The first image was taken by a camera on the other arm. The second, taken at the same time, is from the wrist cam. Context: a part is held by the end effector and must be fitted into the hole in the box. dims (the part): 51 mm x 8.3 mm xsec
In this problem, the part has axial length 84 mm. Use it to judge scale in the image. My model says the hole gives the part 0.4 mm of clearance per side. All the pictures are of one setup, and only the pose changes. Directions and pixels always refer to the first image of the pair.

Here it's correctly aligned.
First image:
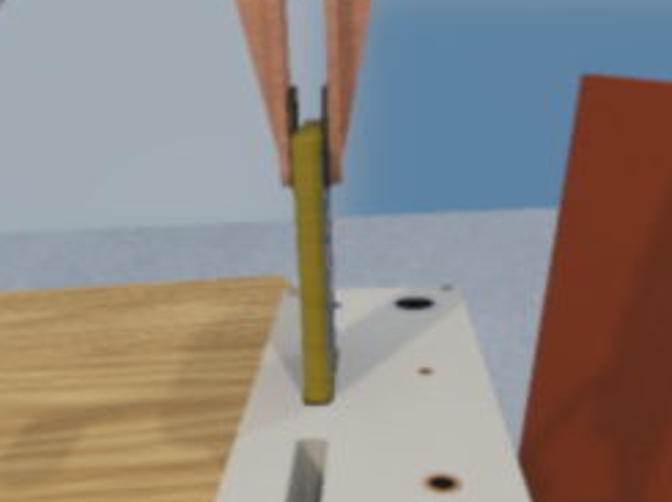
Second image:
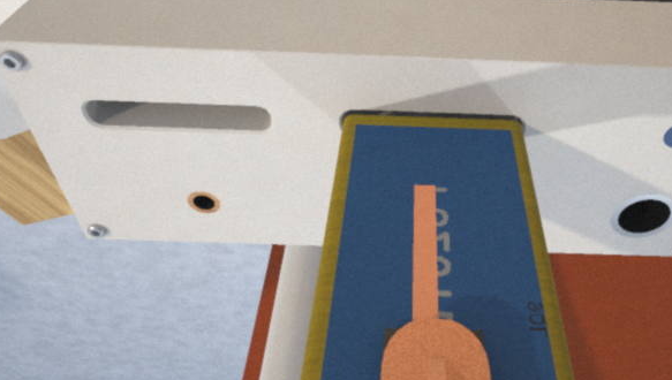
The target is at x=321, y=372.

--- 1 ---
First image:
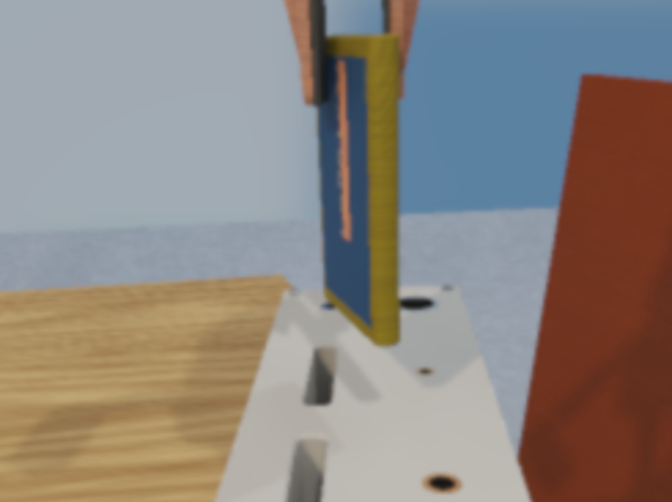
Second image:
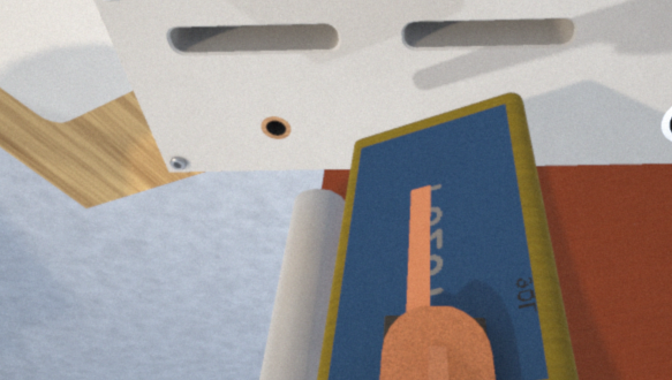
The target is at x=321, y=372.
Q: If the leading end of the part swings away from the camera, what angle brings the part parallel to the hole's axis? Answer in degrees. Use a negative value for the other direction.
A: -1
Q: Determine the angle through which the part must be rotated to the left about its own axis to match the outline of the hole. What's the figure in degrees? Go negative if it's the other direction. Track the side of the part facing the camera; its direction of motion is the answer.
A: 21
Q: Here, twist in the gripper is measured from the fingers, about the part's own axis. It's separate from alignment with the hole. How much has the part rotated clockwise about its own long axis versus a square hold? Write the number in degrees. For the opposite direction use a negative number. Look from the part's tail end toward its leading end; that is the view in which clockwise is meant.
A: -25

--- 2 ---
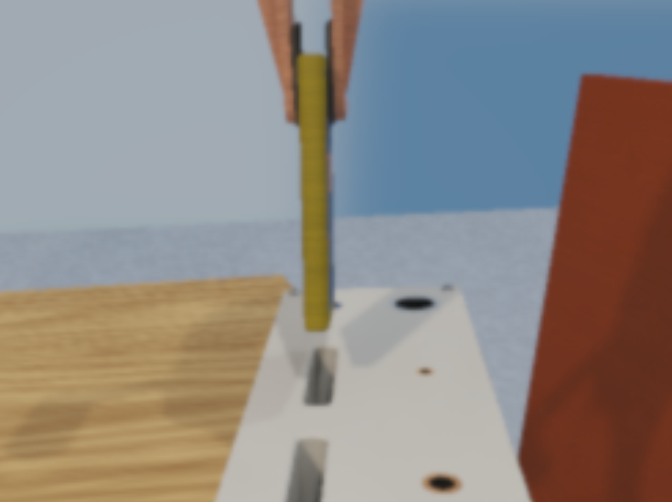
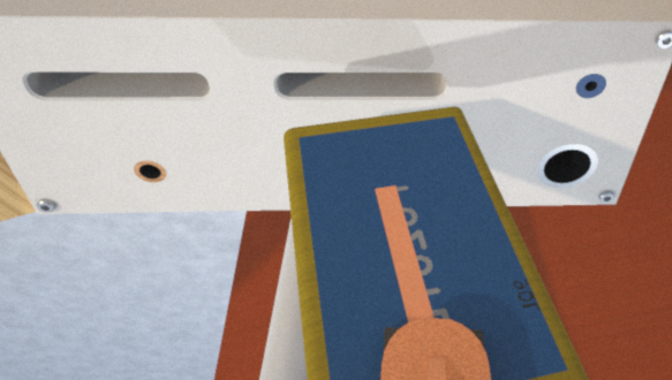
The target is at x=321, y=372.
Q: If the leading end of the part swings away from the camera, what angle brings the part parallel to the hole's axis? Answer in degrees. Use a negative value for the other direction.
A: 10
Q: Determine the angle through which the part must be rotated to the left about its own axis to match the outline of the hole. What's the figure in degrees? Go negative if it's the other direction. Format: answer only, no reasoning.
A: 1
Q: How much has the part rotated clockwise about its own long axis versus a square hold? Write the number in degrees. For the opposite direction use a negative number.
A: -1

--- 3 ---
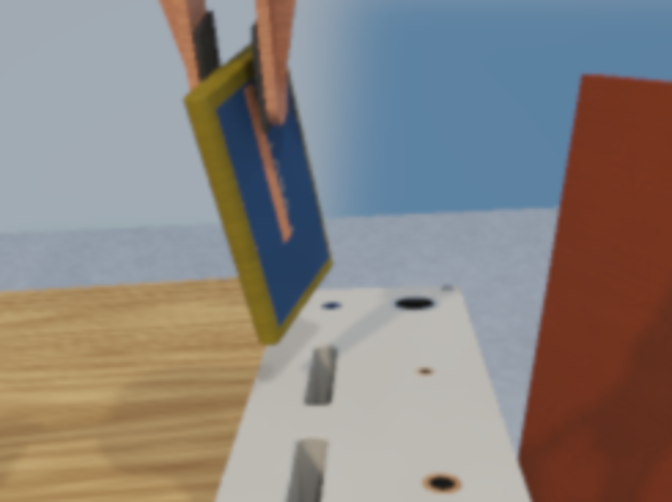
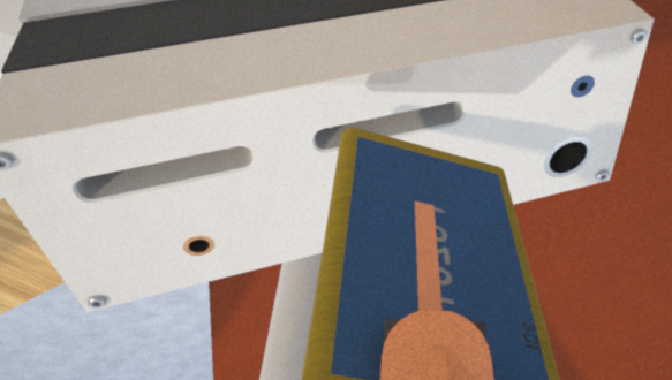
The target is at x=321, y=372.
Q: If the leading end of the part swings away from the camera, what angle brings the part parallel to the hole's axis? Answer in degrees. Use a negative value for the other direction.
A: -14
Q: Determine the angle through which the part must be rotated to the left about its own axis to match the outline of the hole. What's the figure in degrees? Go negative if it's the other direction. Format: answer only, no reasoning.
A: -22
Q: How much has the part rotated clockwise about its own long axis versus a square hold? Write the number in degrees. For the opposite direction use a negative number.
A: 17

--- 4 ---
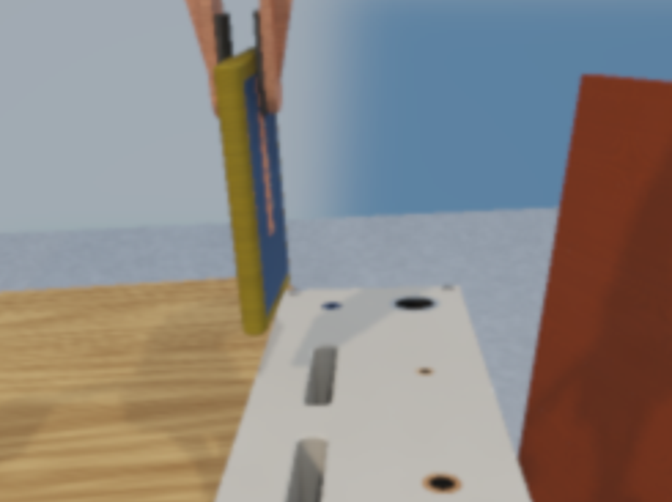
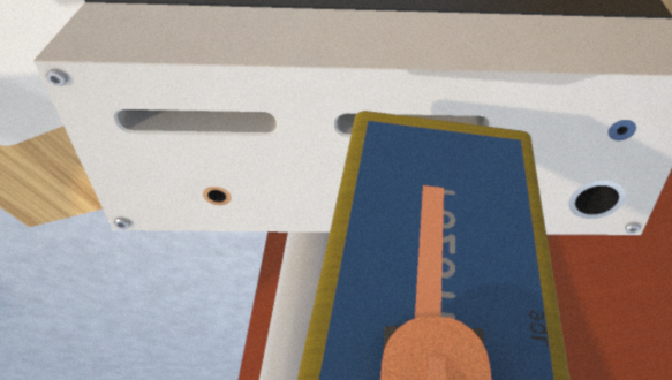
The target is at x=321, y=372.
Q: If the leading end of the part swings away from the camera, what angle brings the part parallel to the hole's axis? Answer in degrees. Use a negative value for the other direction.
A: -4
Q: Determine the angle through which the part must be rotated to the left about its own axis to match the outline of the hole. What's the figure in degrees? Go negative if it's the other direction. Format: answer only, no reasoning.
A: -5
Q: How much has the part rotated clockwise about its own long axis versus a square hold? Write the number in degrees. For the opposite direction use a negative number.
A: 5

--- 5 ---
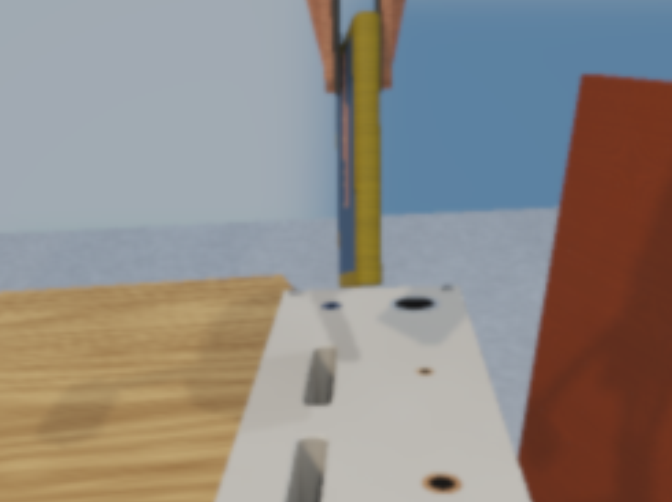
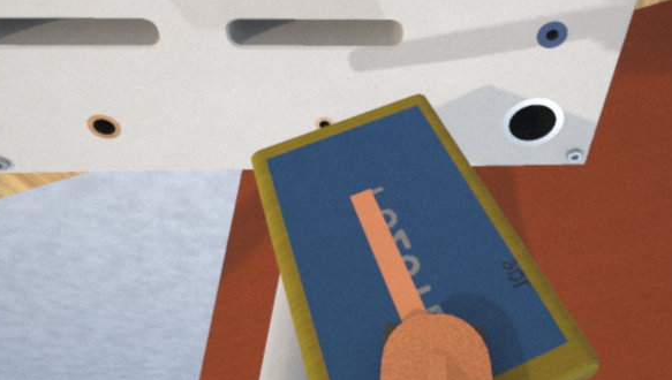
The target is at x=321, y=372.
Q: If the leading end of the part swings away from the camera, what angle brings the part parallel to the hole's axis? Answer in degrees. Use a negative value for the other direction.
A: 18
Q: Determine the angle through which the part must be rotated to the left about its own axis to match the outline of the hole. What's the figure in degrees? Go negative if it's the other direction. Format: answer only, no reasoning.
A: 10
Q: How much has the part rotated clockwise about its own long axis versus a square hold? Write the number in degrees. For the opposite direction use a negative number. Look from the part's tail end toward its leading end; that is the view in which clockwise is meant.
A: -10
